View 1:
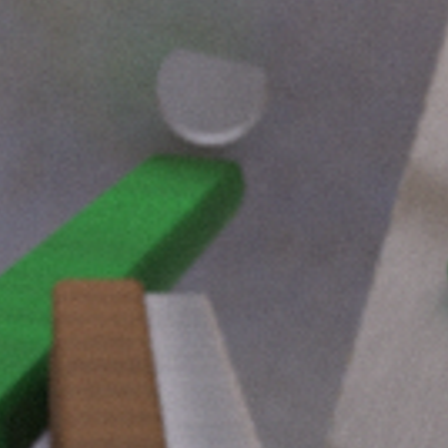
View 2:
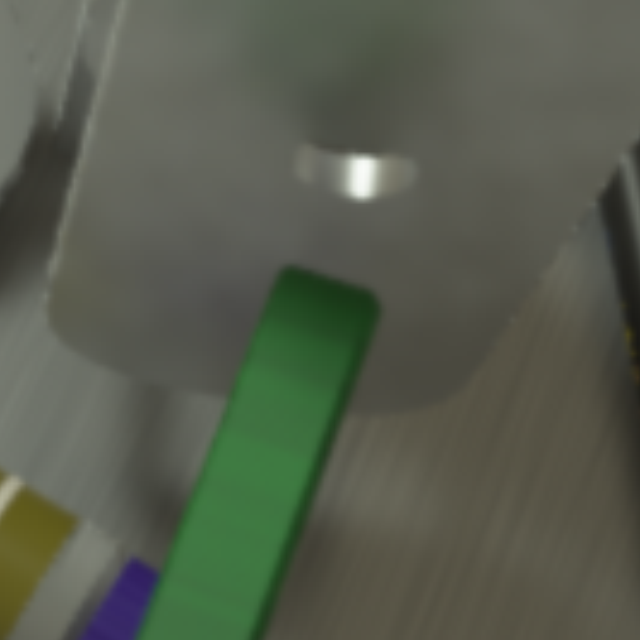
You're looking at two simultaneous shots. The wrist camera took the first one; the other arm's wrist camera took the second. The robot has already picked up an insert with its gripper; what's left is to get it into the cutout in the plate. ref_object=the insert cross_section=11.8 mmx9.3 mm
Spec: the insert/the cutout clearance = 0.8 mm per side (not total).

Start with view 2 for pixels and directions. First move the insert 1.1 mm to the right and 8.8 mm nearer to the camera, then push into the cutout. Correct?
No. Tilt the insert's tail end 13° to the right and 2° further from the camera, pivoting on its tip. Turn it 11° clockwise, as seen from its tail end. Then make that move, and guide it straight in.
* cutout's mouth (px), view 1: (211, 90)
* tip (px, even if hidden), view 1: (196, 183)
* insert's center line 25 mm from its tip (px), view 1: (140, 236)
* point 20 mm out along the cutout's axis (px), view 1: (212, 131)
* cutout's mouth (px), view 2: (353, 167)
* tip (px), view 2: (331, 287)
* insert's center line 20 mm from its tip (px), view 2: (270, 451)
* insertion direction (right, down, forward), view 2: [0.18, -0.85, 0.50]
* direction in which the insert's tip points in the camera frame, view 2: [0.40, -0.78, 0.47]
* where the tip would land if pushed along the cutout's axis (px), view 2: (339, 203)
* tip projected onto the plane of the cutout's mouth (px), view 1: (196, 160)
